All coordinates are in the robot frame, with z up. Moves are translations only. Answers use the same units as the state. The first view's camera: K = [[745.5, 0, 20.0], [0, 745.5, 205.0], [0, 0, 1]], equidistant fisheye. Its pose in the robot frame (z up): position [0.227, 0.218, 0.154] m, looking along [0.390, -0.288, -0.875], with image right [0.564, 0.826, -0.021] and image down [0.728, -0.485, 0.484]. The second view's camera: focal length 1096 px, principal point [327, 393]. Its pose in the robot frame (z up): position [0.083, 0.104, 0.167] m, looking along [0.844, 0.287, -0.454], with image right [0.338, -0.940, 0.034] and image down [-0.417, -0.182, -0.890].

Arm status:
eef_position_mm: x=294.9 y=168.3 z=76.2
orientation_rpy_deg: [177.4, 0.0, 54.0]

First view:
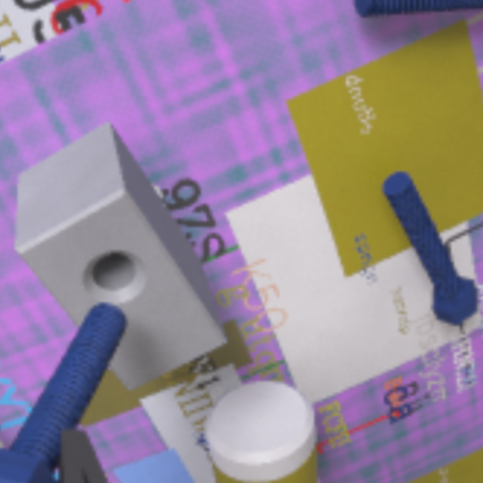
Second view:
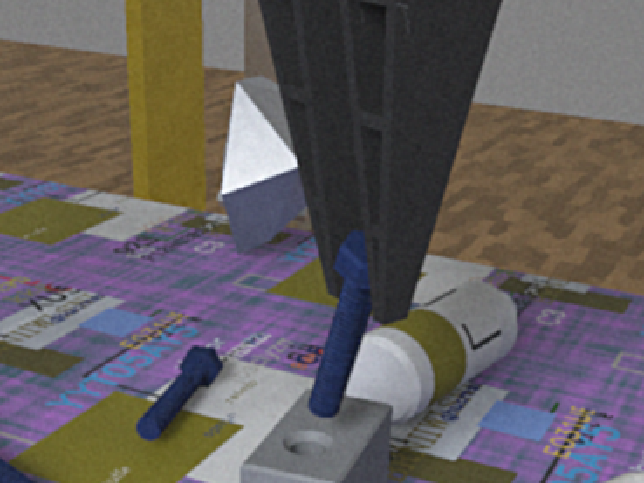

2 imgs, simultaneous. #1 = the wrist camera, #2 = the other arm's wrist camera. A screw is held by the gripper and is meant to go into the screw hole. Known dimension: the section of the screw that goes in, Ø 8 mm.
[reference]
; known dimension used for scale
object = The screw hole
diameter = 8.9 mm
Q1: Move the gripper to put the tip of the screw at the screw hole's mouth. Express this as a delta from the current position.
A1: x=-1.1 y=3.1 z=-10.0
